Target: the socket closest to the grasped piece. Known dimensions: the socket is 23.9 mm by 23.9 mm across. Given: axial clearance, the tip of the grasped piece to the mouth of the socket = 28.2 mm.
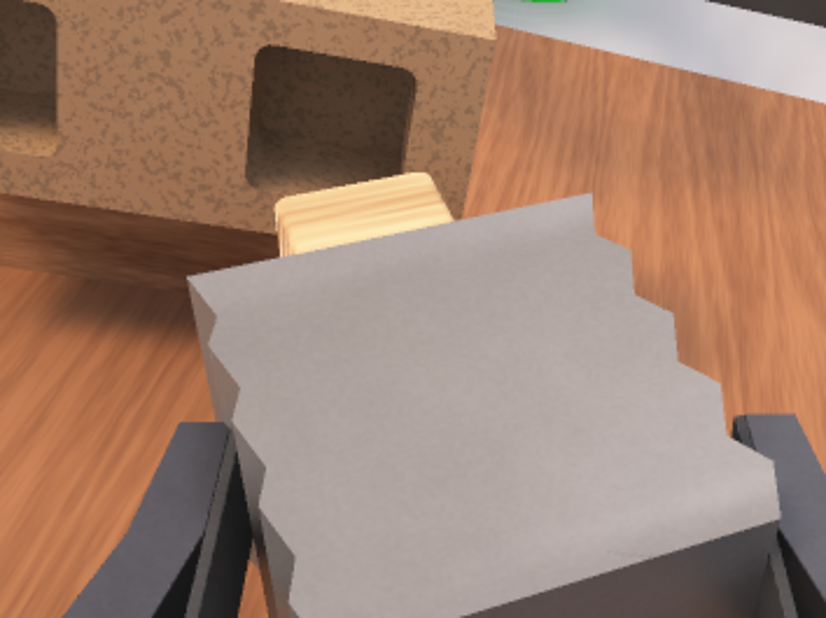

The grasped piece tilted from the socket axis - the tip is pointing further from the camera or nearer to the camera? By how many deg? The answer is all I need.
7° nearer
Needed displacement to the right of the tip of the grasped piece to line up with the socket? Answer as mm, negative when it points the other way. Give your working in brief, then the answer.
Tip at (356, 243), socket at (329, 130)
Gap along the axis ≈ 28.2 mm
Pushed straight in, it lands at (366, 155)
Its miss has a component of 40.5 px to the right
Scale that way ≈ 6.64 px/mm
Offset = 40.5 / 6.64 = 6.1 mm
So: -6.1
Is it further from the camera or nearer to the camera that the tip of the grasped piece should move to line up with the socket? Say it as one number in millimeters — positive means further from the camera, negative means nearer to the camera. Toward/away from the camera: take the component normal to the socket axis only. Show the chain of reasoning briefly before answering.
Tip at (356, 243), socket at (329, 130)
Gap along the axis ≈ 28.2 mm
Pushed straight in, it lands at (366, 155)
Its miss has a component of 17.7 px further from the camera
Scale that way ≈ 5.98 px/mm
Offset = 17.7 / 5.98 = 3.0 mm
So: -3.0
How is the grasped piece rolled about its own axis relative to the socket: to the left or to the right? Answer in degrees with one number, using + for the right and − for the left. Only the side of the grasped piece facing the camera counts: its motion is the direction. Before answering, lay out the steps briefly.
Across its tip, its midline runs from (283, 258) to (426, 229)
Matched to the socket, that would run from (283, 247) to (424, 240)
So it's rolled about 11° to the left
So: -11
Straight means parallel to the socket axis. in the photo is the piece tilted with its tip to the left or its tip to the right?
left
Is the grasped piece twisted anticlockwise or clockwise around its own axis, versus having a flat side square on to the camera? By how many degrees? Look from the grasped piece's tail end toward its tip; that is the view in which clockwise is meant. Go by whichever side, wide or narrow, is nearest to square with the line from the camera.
16° clockwise
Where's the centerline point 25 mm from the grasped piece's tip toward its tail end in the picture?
(412, 366)
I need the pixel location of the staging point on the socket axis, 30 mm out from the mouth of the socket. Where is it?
(312, 223)
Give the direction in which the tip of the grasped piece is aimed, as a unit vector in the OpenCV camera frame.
[-0.38, -0.68, 0.63]
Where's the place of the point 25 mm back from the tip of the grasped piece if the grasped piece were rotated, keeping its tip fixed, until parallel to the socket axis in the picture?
(343, 343)
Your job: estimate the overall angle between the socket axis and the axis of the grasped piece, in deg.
22
